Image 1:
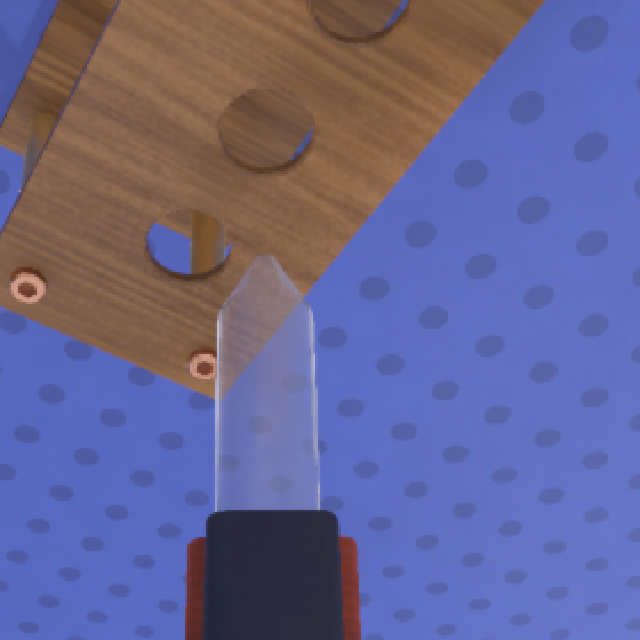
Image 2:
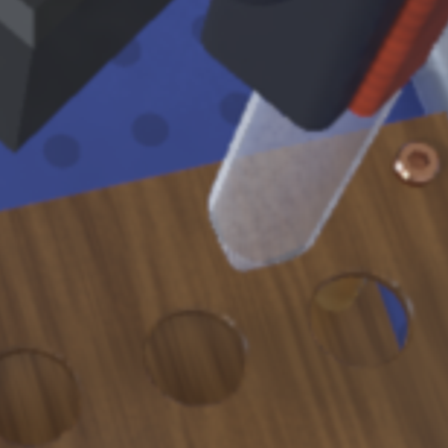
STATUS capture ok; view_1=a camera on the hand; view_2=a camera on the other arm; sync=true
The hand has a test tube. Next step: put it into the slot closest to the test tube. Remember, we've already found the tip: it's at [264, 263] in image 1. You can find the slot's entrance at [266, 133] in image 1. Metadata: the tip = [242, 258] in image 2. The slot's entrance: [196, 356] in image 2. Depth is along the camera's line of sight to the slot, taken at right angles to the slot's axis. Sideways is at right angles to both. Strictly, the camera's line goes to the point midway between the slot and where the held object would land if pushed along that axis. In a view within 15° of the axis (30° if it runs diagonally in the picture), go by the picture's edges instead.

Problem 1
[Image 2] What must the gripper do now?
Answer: It's lined up and straight, so slide it straight in.
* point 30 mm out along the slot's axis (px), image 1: [268, 328]
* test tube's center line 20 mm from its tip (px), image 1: [266, 409]
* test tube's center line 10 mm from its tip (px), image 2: [269, 202]
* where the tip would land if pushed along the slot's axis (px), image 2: [195, 353]
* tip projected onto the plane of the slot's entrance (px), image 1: [264, 132]
